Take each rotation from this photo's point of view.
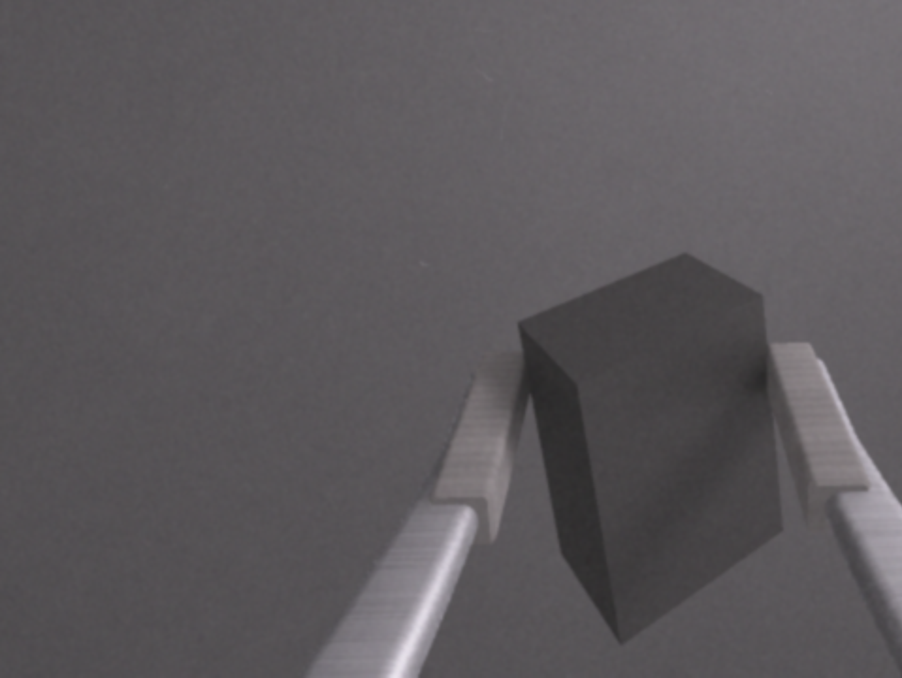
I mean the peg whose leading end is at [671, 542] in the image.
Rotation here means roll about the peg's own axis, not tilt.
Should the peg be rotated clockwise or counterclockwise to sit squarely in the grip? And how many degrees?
32° clockwise
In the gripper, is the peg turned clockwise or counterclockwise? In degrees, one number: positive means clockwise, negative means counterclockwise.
-32
